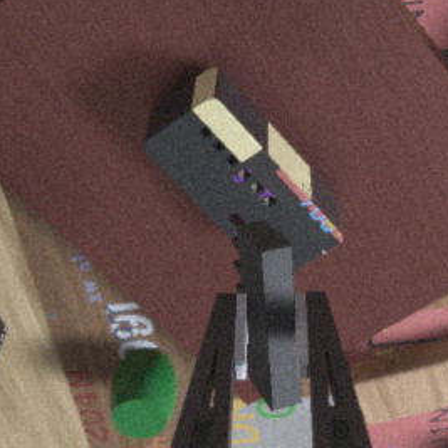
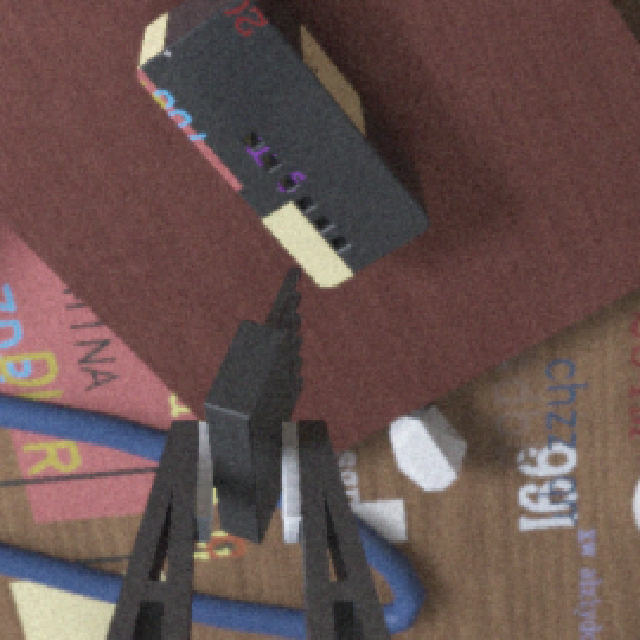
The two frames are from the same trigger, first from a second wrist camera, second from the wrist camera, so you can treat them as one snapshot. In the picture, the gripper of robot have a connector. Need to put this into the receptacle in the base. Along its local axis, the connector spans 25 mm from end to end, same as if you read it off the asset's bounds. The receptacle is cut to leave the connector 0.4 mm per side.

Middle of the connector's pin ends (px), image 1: (237, 274)
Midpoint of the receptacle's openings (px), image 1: (237, 167)
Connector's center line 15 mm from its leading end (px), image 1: (262, 305)
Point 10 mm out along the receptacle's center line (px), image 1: (236, 192)
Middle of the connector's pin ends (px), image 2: (297, 327)
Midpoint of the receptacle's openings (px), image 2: (297, 194)
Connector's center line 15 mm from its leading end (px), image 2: (260, 414)
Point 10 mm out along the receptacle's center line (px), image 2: (299, 226)
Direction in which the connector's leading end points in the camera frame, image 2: [0.36, -0.64, 0.68]
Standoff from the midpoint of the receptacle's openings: 37.3 mm
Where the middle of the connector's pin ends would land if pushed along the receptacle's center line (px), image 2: (289, 188)
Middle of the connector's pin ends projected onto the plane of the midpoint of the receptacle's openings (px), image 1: (243, 171)

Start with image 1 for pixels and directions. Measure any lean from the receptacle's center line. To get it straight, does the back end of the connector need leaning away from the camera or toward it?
Away from the camera

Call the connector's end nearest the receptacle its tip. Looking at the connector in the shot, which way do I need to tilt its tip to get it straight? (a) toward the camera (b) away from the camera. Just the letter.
a

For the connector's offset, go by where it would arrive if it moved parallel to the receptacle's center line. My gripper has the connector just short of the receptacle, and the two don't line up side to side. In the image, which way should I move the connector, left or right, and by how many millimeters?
Left, 1.4 mm

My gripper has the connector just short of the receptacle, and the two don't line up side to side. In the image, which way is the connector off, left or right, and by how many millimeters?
Right, 1.4 mm

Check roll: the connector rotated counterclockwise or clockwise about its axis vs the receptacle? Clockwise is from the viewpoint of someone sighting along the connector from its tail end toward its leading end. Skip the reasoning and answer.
Clockwise

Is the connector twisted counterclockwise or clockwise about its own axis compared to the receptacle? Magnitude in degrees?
37° clockwise

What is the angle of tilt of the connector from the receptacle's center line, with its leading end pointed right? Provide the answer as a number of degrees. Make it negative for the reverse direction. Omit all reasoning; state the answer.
-20

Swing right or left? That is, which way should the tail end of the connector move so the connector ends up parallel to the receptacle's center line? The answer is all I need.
Left
